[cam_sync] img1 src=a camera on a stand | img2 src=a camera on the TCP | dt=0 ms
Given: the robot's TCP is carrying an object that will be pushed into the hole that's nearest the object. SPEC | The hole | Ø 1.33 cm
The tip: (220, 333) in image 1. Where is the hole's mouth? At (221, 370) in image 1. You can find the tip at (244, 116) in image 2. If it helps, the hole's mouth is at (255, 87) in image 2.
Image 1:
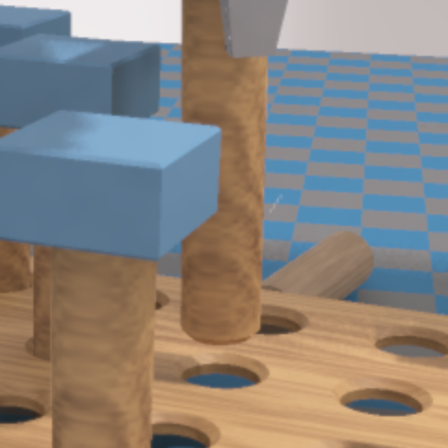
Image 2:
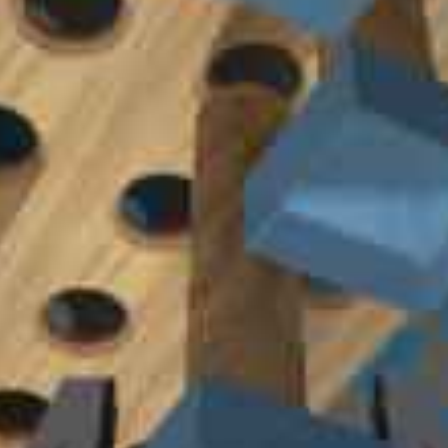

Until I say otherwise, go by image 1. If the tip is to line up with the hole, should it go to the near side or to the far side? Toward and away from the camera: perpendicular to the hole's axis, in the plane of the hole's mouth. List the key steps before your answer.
Image 1: tip at (220, 333), hole at (221, 370)
Image 2: tip at (244, 116), hole at (255, 87)
Let g be the gap along the axis, d the offset away from image 1's camera, and s the offset to the right in image 1
s ≈ -0.4 mm
In image 1 it looks 5.9 mm out along the axis: 0.93 g + 0.37 d = 5.9
In image 2 it looks -1.4 mm across the axis (right is positive): 0.97 d - 0.24 s = -1.4
Solving: g = 7.0 mm, d = -1.5 mm
Answer: Far side
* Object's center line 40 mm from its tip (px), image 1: (224, 83)
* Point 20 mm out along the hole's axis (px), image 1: (227, 253)
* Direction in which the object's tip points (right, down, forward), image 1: [0.02, 0.89, 0.45]
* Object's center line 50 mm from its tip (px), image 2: (245, 414)
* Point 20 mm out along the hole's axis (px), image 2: (256, 189)
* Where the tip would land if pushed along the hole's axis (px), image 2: (244, 82)
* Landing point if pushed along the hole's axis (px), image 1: (218, 373)
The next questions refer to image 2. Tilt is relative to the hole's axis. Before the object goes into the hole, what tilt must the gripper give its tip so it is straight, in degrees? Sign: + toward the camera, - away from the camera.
+2°
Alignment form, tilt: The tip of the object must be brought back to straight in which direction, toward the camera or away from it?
The tip must be brought back 2° toward the camera.
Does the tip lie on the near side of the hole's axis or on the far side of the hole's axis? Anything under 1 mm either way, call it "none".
none
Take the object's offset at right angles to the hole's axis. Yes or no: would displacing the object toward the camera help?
No
